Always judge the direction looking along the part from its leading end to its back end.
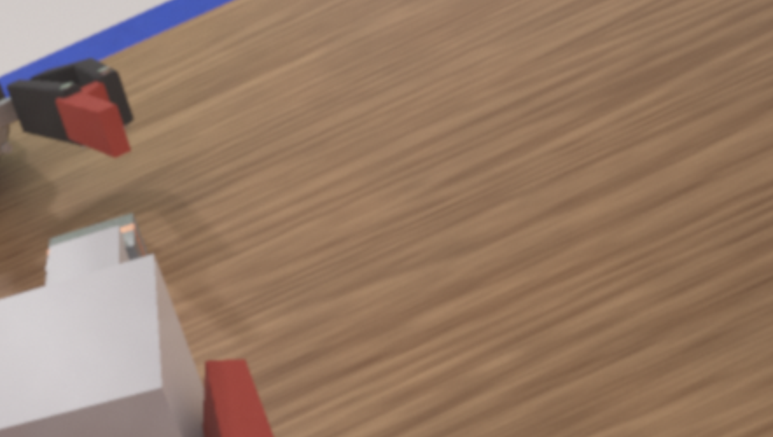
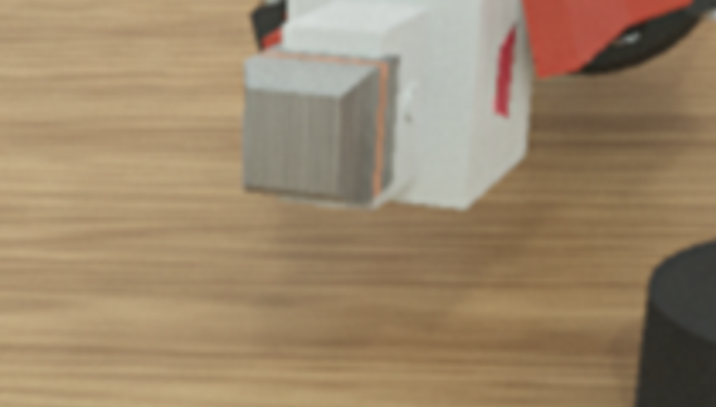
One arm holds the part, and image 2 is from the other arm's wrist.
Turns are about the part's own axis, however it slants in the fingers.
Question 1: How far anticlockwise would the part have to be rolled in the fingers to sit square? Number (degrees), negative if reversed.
17
